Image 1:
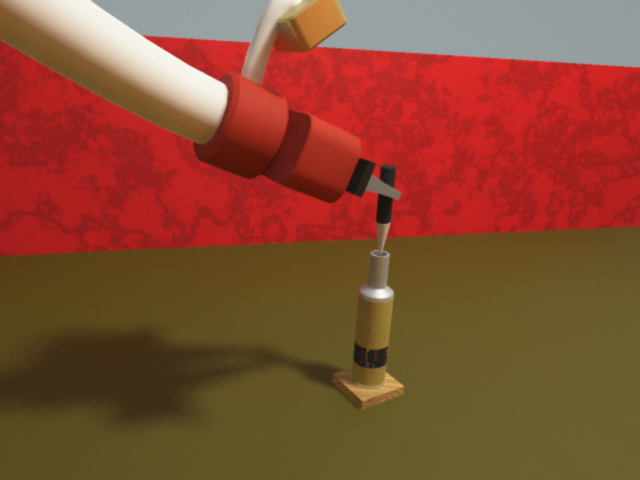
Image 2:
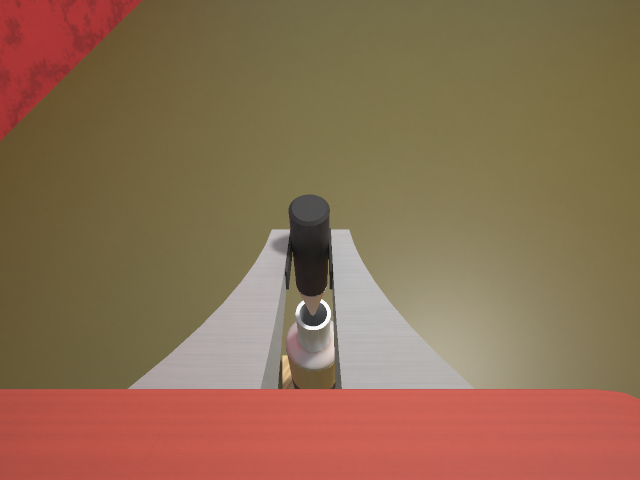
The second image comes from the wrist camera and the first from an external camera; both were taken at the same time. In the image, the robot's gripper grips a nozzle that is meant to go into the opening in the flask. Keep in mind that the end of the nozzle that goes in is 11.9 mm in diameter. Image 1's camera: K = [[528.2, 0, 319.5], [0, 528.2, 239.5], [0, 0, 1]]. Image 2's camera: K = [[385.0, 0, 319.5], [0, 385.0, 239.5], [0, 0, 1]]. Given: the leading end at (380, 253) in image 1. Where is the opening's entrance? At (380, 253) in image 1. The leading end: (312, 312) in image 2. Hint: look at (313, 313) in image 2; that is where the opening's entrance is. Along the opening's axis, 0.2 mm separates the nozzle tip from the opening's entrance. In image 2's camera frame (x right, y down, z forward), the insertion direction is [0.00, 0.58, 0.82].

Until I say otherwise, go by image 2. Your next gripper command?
It's lined up and straight, so push it straight in.
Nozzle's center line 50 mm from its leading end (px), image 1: (385, 194)
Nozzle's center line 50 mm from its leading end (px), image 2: (310, 250)
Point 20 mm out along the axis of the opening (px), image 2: (312, 292)
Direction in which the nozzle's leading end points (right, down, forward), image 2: [0.00, 0.58, 0.82]
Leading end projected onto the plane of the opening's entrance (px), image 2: (312, 313)
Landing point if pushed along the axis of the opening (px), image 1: (380, 253)
